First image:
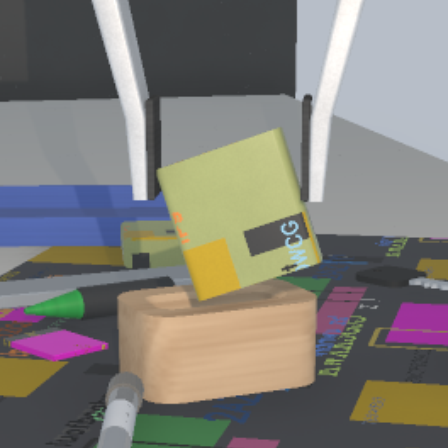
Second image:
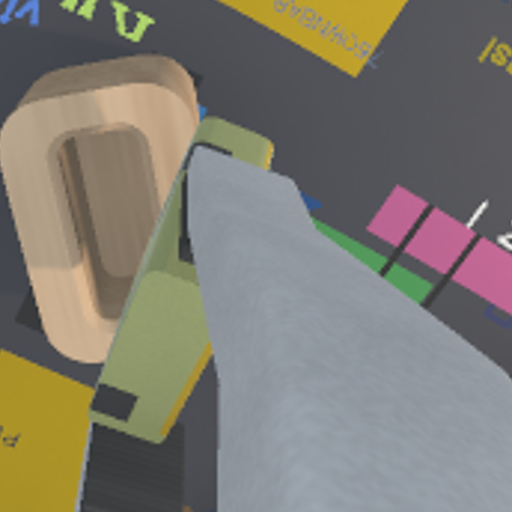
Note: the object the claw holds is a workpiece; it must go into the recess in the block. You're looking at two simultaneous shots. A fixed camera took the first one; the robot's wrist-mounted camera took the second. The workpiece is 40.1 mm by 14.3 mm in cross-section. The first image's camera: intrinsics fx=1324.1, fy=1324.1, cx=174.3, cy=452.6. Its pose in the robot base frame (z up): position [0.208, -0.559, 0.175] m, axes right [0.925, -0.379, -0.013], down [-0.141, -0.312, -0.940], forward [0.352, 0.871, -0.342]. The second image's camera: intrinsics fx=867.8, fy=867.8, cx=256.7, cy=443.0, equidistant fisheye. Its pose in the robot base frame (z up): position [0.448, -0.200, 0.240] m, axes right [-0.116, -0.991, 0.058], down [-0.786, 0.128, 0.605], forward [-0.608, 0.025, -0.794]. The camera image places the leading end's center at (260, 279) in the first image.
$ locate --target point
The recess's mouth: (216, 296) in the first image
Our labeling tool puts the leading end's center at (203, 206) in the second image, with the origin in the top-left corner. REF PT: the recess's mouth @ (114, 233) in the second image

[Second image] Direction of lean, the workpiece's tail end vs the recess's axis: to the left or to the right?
Left
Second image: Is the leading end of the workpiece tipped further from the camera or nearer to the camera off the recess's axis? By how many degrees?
Nearer, 17 deg
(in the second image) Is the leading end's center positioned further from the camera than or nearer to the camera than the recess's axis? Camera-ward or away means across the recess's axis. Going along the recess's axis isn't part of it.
Nearer
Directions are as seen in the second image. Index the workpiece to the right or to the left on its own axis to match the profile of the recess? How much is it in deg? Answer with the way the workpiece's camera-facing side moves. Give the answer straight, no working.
Left, 29 deg
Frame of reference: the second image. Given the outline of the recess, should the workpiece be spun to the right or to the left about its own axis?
Left
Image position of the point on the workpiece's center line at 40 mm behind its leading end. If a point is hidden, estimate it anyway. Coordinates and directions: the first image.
(220, 155)
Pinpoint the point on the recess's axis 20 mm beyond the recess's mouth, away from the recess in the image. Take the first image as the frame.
(216, 235)
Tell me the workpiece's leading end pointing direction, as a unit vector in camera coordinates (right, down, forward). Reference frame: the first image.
[0.32, 0.92, 0.21]
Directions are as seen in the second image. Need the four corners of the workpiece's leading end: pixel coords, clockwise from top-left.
(203, 112), (278, 142), (203, 287), (139, 263)
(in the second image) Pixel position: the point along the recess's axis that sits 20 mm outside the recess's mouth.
(105, 275)
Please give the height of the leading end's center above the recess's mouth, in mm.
8.9 mm
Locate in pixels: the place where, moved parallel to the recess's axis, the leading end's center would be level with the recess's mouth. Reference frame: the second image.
(203, 190)
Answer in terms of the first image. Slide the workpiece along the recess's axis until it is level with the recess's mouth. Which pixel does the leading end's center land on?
(260, 307)
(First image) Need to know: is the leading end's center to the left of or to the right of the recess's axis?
Right
